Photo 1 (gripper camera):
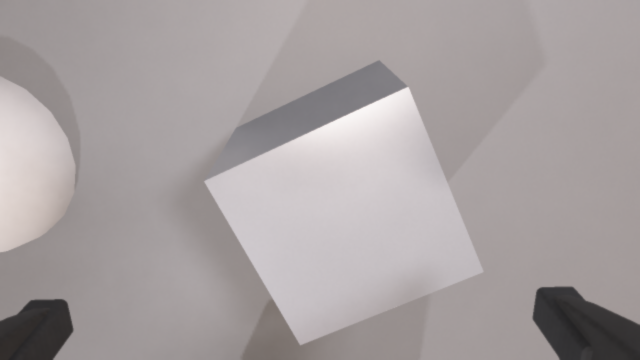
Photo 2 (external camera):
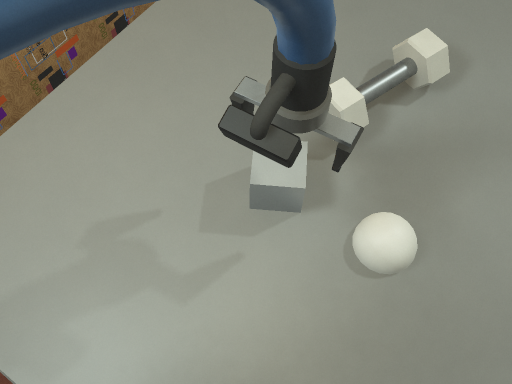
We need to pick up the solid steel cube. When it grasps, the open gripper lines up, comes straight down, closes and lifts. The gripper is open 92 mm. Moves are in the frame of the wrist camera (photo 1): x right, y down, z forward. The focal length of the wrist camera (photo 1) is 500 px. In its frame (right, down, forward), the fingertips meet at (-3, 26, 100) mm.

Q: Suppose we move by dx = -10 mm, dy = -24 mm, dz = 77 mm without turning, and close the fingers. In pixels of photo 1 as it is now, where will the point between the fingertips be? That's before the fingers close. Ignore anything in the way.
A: (283, 186)

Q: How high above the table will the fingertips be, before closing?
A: 20 mm

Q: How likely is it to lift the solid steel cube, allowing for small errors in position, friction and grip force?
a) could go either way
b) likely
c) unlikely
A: c

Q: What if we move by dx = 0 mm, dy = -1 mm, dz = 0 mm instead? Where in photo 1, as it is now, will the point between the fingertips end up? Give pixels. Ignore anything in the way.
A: (303, 303)
